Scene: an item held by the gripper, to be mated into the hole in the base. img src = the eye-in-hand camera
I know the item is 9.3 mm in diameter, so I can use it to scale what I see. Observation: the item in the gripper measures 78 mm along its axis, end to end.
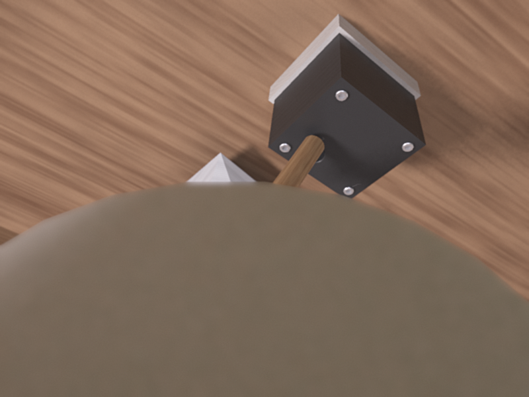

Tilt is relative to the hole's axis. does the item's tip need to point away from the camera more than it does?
no
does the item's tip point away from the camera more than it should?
yes
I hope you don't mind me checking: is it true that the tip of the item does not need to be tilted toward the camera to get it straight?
No
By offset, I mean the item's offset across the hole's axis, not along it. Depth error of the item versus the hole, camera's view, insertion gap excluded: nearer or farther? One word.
nearer
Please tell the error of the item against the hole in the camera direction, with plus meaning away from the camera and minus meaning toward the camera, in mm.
-9.2 mm
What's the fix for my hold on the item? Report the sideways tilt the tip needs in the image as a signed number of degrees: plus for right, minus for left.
-21°
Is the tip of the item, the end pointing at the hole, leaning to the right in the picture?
Yes
